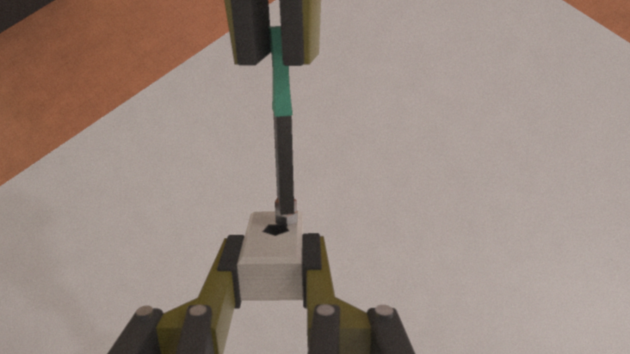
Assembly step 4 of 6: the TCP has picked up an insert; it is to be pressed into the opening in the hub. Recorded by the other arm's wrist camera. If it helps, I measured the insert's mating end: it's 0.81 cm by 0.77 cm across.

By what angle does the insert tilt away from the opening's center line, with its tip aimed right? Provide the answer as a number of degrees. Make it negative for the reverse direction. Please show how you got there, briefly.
Tip at (286, 221)
50 mm back along its center line: (281, 84)
If it were straight, that would be at (278, 83)
The difference has a component of 2.4 px right
At about 3.09 px/mm, that's 2.4 / 3.09 = 0.8 mm
Its back end leans asin(0.8 / 50) = 1° that way, so its tip points left
=> -1

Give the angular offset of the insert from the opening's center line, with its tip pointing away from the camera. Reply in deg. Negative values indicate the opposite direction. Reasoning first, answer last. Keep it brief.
If it were straight, the insert would be seen about 64° from end-on
It's seen about 63° from end-on
Its back end leans 64 - 63 = 1° toward the camera, so its tip points away from the camera
=> 1

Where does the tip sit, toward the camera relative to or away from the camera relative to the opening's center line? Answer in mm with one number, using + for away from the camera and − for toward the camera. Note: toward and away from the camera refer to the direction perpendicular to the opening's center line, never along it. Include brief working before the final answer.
Tip at (286, 221), opening at (276, 229)
Gap along the axis ≈ 1.1 mm
Pushed straight in, it lands at (286, 224)
Its miss has a component of 4.6 px away from the camera
Scale that way ≈ 1.22 px/mm
Offset = 4.6 / 1.22 = 3.8 mm
=> 3.8

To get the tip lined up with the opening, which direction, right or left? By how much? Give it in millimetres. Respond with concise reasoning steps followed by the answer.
Tip at (286, 221), opening at (276, 229)
Gap along the axis ≈ 1.1 mm
Pushed straight in, it lands at (286, 224)
Its miss has a component of 10.5 px right
Scale that way ≈ 2.72 px/mm
Offset = 10.5 / 2.72 = 3.9 mm
=> left, 3.9 mm

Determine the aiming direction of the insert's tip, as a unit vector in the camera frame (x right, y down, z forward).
[0.06, 0.91, 0.42]

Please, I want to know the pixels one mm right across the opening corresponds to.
2.7
